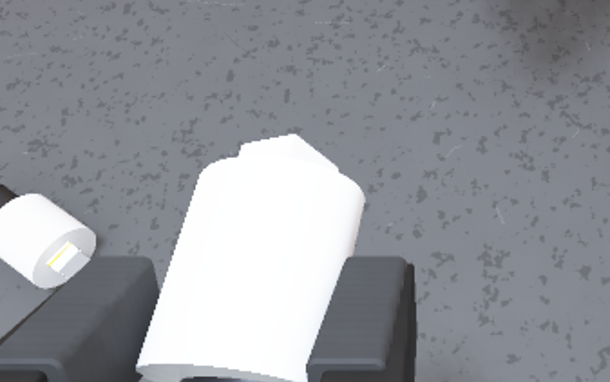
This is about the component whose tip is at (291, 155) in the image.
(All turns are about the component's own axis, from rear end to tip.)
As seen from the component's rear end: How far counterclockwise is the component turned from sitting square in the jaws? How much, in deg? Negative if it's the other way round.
27.0
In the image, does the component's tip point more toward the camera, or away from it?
Away
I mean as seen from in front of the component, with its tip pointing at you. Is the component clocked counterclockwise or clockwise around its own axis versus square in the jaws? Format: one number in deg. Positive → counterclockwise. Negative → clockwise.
-27.0
